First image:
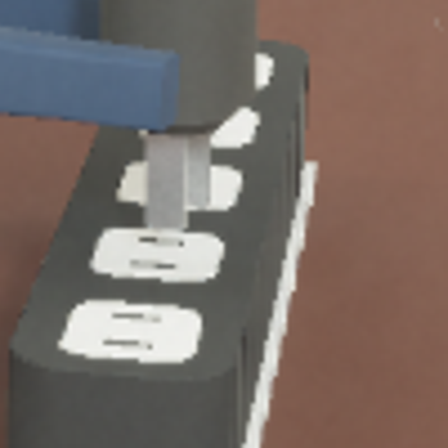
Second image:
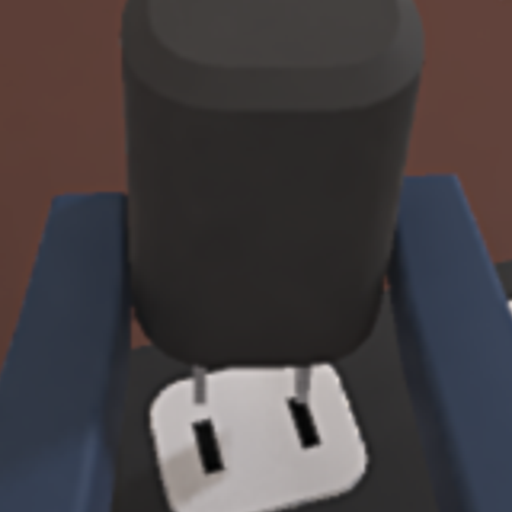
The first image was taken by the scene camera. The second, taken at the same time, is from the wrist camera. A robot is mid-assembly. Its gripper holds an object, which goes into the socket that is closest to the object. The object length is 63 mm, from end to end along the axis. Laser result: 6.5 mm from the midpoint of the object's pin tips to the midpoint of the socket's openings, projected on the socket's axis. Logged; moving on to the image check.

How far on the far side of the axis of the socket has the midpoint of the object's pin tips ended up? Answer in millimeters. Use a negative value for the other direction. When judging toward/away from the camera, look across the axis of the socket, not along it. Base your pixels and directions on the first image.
-0.3
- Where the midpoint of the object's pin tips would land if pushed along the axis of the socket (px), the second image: (250,412)

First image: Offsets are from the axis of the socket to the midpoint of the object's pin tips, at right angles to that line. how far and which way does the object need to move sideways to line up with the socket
3.1 mm left

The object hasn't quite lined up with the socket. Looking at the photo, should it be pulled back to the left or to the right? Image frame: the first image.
It should be pulled back to the left.
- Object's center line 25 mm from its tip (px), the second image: (257,259)
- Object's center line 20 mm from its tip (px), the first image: (179,102)

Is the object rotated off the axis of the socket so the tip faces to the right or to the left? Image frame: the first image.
Right

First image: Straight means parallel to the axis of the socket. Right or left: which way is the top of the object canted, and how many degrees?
Left, 2 degrees
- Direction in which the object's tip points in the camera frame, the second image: [-0.04, 0.78, 0.62]
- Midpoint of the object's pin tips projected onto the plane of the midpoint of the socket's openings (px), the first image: (176,254)
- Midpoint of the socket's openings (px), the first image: (157,253)
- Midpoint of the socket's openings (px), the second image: (256,433)
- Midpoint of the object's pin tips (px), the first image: (177,217)

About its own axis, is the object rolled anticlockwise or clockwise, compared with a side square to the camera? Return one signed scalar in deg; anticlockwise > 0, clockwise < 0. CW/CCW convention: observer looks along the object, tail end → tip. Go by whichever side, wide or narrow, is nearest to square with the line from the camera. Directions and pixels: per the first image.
-18

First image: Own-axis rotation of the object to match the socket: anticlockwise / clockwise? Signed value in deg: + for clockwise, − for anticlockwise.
-13

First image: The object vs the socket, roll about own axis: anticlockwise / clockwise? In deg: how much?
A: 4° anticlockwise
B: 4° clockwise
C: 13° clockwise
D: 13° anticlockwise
C
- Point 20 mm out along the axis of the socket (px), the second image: (255,339)
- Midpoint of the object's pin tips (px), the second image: (250,383)

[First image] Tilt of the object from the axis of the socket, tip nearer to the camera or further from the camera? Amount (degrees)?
Further, 2°

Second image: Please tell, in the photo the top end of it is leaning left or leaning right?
right
